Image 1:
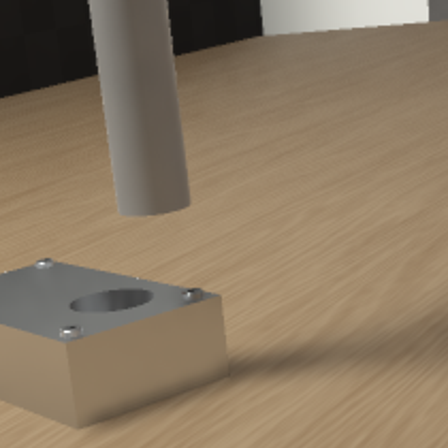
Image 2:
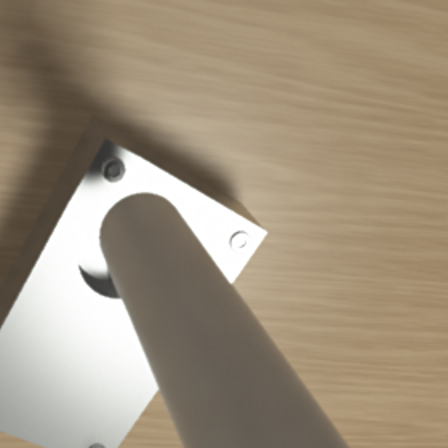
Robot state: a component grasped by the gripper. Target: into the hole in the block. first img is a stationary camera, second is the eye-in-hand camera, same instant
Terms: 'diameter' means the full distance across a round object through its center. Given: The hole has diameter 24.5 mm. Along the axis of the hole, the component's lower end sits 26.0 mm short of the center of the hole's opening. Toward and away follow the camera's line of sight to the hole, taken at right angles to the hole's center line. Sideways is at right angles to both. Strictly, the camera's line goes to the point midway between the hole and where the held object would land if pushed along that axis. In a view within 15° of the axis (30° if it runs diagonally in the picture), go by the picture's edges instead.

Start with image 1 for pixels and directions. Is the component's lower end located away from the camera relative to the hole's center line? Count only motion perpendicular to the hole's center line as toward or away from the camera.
no
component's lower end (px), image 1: (154, 207)
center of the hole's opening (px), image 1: (112, 300)
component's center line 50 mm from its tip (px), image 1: (130, 19)
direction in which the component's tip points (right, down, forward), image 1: [0.12, 0.95, 0.30]
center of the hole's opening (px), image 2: (122, 258)
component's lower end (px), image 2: (141, 235)
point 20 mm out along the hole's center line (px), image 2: (135, 290)
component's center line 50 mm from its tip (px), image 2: (200, 340)
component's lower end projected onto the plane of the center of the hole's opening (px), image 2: (122, 197)
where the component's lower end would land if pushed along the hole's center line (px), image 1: (166, 299)
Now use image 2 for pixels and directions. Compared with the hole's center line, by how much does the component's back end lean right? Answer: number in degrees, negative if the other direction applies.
+1
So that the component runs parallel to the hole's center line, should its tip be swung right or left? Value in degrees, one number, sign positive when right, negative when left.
+1
